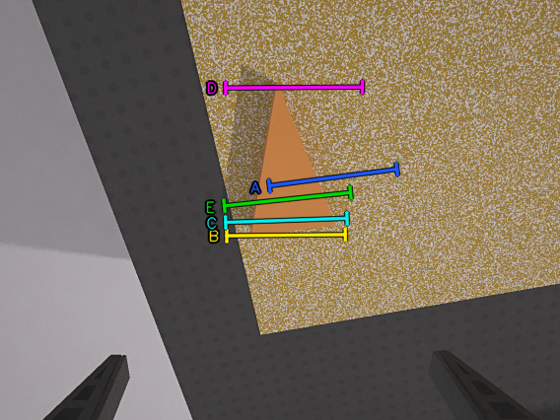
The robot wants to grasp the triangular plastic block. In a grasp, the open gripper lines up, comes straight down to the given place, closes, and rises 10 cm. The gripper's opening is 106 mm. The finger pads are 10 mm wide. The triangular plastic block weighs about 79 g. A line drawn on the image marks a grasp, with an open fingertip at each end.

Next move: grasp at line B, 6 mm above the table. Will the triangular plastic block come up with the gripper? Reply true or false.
false
